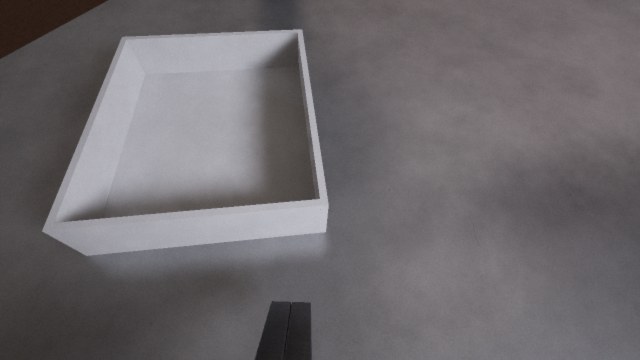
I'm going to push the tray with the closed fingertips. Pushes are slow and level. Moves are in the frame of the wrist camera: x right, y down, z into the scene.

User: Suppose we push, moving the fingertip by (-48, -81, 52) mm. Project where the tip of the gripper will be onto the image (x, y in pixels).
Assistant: (222, 145)

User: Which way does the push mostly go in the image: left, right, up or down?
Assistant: up

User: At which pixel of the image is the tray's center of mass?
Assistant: (215, 130)

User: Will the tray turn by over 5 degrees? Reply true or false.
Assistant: false

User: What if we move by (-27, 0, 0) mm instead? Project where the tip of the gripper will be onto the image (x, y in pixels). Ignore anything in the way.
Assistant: (232, 311)

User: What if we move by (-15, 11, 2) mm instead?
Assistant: (259, 334)

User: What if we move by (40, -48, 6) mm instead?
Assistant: (376, 203)

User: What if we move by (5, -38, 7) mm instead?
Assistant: (303, 225)

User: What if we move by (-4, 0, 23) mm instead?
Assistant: (287, 292)
